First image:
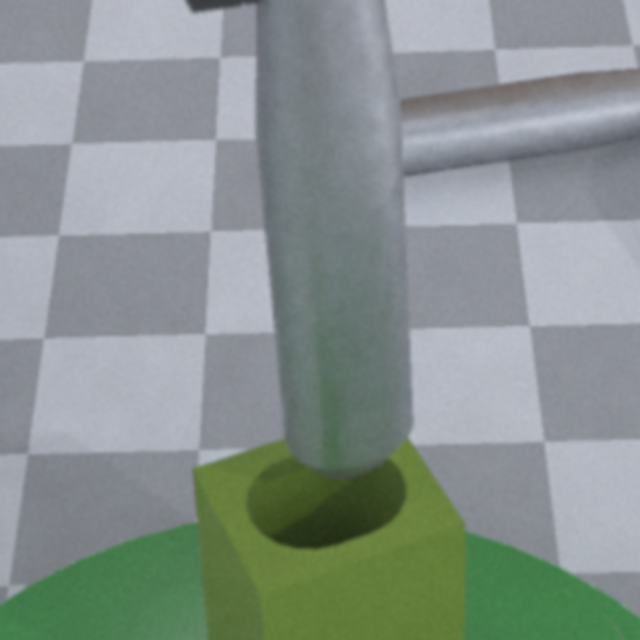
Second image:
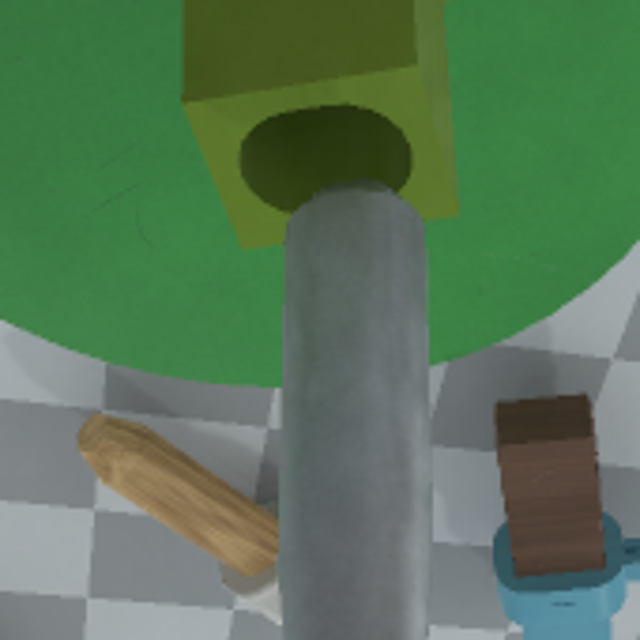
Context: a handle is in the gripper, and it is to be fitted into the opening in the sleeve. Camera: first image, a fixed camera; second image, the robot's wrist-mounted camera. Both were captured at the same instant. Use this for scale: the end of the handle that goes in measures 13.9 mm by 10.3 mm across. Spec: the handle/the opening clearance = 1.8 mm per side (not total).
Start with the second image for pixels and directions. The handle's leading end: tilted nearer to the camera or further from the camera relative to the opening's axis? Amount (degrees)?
Nearer, 0.4 deg

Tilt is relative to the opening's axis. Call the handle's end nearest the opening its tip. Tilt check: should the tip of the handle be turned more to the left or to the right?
left

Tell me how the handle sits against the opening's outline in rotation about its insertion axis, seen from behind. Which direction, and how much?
Counterclockwise, 3.0 degrees

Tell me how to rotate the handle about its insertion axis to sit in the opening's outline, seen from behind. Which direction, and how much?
Clockwise, 3.0 degrees
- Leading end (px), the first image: (351, 453)
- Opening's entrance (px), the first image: (326, 495)
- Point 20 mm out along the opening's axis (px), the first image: (321, 357)
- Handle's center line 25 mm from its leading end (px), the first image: (338, 275)
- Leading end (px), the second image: (355, 204)
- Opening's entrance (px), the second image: (326, 161)
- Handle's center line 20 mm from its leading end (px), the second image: (355, 357)
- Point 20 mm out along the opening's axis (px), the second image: (331, 309)
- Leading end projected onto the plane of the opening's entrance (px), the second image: (354, 163)
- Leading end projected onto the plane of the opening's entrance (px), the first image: (352, 492)

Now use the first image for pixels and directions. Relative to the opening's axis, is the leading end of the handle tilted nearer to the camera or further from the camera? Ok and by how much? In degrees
Further, 0.7 deg

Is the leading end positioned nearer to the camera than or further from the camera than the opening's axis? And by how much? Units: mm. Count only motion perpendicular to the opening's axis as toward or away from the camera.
0 mm

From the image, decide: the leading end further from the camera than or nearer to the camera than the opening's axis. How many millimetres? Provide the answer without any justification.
0 mm
